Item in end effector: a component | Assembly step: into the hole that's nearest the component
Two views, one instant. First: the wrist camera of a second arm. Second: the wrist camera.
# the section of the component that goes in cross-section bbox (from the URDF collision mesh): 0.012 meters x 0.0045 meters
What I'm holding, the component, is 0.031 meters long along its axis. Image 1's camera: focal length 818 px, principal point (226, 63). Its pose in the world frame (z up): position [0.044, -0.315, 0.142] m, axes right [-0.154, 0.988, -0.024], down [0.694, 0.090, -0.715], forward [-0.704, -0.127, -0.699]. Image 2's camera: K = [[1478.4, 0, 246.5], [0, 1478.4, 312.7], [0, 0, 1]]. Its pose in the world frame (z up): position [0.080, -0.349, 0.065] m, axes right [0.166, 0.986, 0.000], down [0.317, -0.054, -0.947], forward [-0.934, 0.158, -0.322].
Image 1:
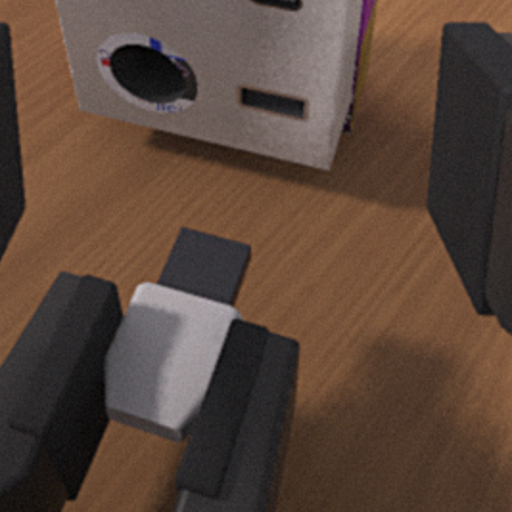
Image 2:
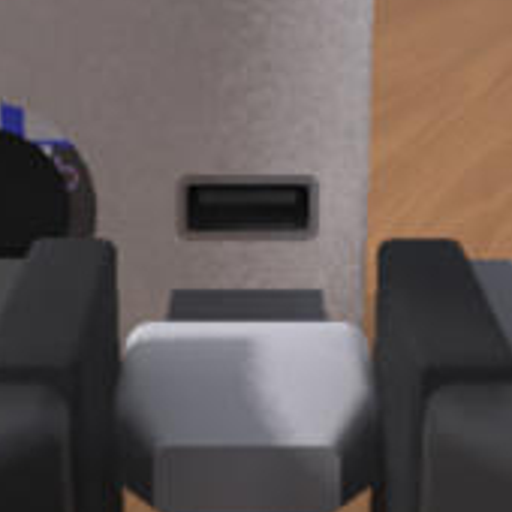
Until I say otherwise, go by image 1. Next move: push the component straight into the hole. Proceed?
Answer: Yes. It's lined up and straight, so slide it straight in.

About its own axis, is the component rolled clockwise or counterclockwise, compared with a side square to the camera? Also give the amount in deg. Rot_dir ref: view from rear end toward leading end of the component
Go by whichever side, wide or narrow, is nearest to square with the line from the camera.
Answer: Counterclockwise, 13.7°

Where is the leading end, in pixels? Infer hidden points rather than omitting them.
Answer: (216, 242)

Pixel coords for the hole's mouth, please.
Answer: (272, 102)

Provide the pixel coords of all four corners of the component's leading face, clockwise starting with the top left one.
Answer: (181, 225), (251, 244), (251, 259), (183, 240)

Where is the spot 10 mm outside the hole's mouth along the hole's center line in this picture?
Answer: (257, 141)

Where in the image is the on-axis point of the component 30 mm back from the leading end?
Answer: (146, 418)

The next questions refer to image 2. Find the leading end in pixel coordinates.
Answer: (246, 314)

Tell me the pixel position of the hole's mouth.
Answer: (247, 208)

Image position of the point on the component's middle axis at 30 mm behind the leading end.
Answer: (246, 475)

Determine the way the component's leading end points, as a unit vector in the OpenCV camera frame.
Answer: [0.00, -0.32, 0.95]

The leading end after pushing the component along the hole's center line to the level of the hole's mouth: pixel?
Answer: (246, 209)

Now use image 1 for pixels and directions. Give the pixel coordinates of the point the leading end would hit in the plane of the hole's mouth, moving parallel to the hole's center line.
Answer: (272, 103)
